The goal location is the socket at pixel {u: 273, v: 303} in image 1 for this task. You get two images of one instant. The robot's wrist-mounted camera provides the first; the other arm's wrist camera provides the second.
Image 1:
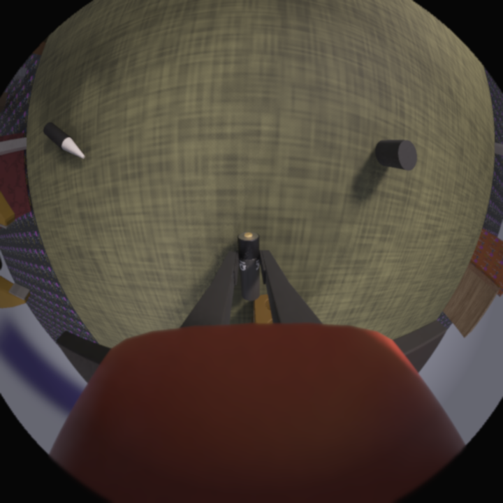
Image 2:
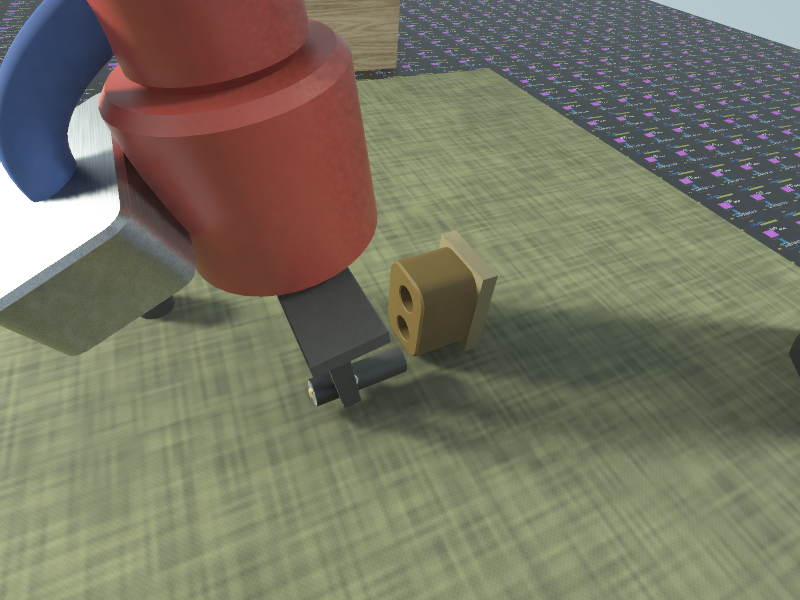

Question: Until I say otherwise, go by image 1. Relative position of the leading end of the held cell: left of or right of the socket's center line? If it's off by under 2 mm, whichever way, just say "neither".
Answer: left
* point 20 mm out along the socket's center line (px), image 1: (275, 285)
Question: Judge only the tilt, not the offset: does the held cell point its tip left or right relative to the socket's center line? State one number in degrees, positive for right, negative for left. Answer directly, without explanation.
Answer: 0.7
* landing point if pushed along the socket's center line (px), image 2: (418, 352)
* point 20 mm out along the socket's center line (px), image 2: (370, 339)
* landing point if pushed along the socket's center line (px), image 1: (250, 304)
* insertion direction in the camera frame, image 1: [0.01, 0.89, 0.45]
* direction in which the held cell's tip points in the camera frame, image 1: [0.02, 0.90, 0.44]
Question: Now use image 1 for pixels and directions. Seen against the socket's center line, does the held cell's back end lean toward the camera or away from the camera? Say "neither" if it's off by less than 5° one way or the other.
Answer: neither
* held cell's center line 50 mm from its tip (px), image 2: (312, 392)
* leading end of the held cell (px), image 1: (250, 294)
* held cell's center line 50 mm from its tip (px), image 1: (248, 235)
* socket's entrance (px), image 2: (402, 328)
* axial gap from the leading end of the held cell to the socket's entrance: 11 mm
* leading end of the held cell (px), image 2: (401, 359)
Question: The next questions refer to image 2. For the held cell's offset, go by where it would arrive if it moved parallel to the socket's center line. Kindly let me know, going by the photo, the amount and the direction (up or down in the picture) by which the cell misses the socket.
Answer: Down, 16 mm
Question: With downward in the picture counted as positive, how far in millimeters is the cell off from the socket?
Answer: +16 mm
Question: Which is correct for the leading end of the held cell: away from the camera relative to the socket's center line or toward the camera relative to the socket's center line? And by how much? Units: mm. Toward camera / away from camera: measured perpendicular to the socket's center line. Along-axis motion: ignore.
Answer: toward, 10 mm
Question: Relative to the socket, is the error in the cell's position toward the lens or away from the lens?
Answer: Toward the lens
